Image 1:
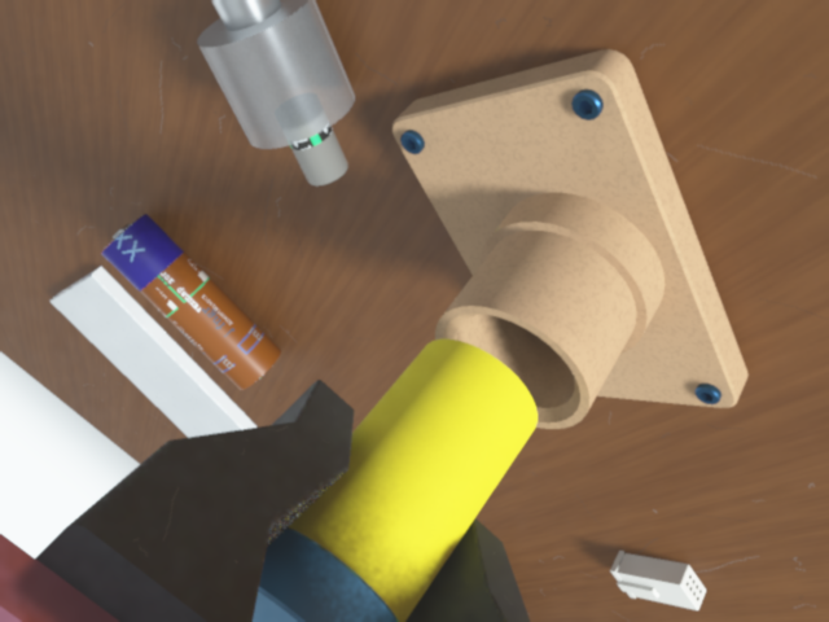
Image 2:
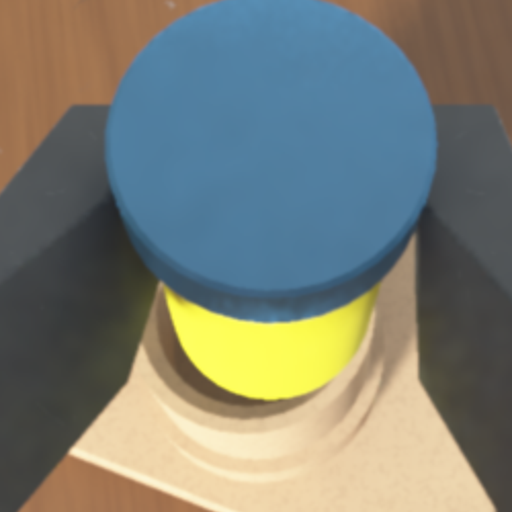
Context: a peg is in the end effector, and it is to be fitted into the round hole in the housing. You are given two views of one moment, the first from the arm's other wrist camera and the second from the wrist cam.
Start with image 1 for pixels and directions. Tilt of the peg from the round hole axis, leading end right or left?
Right
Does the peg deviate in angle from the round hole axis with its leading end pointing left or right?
Right
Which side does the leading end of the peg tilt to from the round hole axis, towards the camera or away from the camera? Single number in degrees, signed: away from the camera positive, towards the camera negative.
1
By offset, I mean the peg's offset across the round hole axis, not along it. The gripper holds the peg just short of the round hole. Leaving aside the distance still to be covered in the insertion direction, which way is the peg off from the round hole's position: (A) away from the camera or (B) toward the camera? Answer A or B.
B
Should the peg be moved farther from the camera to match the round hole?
Yes
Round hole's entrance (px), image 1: x=508, y=370
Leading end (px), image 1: x=477, y=390
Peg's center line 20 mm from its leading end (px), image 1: x=414, y=473
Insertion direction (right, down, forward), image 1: [0.53, -0.67, 0.52]
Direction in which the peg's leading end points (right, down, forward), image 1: [0.56, -0.63, 0.53]
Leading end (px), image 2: x=273, y=298
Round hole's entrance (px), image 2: x=250, y=307
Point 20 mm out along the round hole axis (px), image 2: x=238, y=262
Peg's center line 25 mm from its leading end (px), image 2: x=273, y=234
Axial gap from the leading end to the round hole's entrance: 8.8 mm
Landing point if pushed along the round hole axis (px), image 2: x=276, y=316
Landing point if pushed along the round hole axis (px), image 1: x=500, y=356
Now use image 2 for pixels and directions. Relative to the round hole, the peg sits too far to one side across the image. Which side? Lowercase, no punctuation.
right
